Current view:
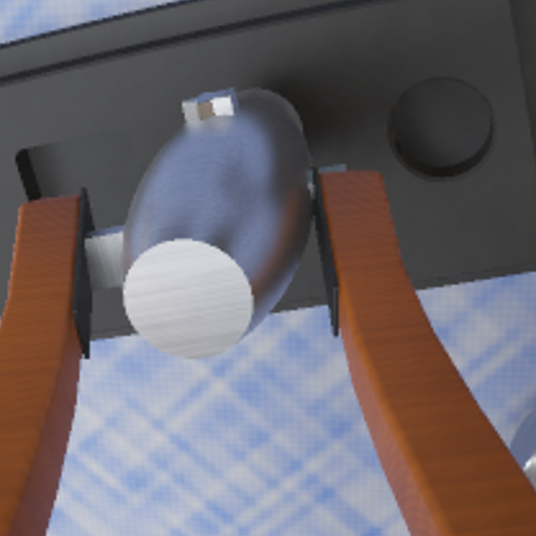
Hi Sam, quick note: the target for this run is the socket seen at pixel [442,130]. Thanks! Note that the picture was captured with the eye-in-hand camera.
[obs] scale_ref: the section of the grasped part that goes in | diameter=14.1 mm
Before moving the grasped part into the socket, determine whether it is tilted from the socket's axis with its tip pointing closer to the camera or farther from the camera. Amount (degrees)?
Farther, 1.3°
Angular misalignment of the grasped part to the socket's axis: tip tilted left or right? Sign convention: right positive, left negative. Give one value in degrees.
-0.9
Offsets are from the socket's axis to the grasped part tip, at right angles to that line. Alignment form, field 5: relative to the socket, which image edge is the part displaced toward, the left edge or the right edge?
Left edge
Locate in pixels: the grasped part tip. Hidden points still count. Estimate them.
[257, 132]
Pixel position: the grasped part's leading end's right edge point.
[300, 139]
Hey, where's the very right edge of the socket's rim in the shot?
[492, 139]
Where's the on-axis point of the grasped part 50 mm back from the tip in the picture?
[204, 258]
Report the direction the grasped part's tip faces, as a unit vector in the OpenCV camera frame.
[0.11, -0.39, 0.91]
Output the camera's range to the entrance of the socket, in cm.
16.8 cm
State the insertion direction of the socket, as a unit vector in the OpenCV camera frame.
[0.13, -0.41, 0.90]
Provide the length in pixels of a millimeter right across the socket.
6.4
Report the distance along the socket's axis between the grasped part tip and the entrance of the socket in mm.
5.4 mm
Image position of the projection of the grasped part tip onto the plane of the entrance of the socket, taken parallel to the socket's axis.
[261, 122]
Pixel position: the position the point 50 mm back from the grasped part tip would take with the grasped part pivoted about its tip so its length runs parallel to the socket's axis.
[197, 267]
